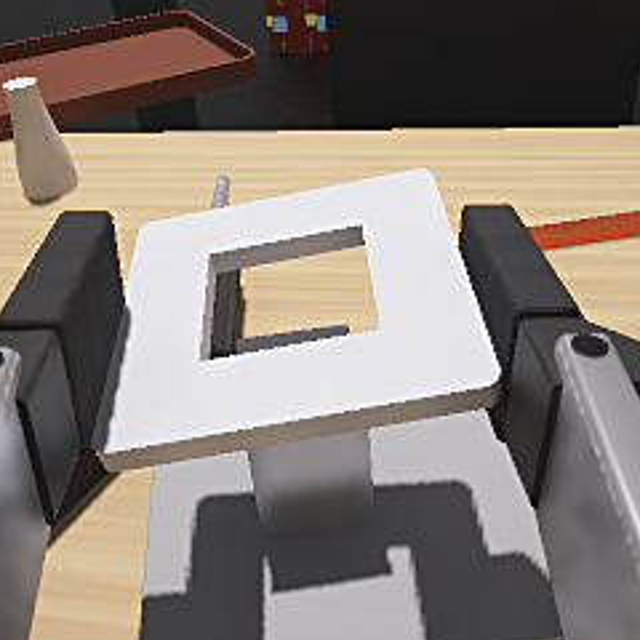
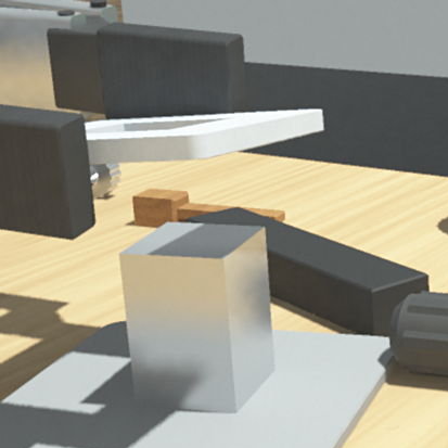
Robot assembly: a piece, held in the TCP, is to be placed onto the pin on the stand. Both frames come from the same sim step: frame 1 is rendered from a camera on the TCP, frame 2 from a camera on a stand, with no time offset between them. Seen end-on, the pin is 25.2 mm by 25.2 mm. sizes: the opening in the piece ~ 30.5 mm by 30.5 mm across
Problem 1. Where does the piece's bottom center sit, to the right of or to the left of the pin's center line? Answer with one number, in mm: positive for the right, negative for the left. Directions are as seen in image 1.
+0.5
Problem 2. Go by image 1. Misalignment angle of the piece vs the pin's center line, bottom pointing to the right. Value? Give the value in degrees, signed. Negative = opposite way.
+6.7
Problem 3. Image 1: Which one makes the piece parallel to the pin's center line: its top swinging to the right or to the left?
Right
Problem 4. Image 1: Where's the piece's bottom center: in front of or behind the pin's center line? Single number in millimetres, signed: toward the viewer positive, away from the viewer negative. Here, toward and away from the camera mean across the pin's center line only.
+9.3
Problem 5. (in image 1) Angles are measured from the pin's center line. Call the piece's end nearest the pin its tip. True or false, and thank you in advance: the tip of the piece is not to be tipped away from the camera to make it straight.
True
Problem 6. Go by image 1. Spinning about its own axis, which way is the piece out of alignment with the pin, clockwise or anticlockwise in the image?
It's out clockwise.
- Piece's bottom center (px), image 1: (292, 308)
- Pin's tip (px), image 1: (297, 367)
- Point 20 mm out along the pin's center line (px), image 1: (287, 288)
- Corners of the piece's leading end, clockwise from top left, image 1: (148, 242), (432, 187), (506, 406), (100, 476)
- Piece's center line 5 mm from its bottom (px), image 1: (286, 288)
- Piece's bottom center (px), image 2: (147, 148)
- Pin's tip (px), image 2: (194, 239)
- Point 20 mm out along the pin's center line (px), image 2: (186, 155)
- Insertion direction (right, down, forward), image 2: [0.02, 0.95, 0.31]
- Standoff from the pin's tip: 21.4 mm
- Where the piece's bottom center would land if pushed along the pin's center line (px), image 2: (156, 238)
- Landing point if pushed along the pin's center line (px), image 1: (303, 396)
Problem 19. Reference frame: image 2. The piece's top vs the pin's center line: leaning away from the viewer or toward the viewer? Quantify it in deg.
8.0° away
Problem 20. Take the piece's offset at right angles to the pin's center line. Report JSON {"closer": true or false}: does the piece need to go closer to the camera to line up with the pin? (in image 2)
{"closer": true}
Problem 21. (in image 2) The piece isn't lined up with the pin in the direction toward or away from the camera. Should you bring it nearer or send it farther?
Nearer
